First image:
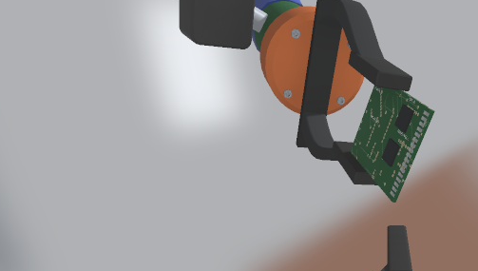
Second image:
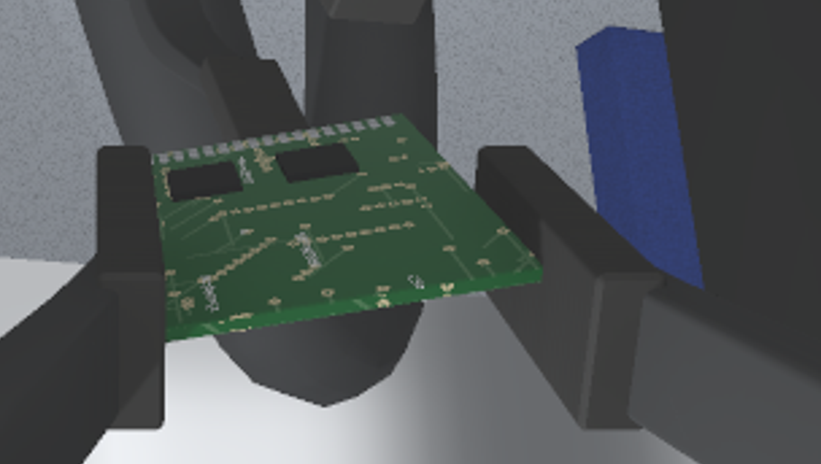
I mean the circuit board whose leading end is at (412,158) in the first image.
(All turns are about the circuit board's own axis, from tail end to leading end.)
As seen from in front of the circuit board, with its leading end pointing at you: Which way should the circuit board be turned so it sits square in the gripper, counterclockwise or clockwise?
Counterclockwise
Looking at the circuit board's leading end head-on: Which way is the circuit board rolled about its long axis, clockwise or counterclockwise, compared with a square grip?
Clockwise
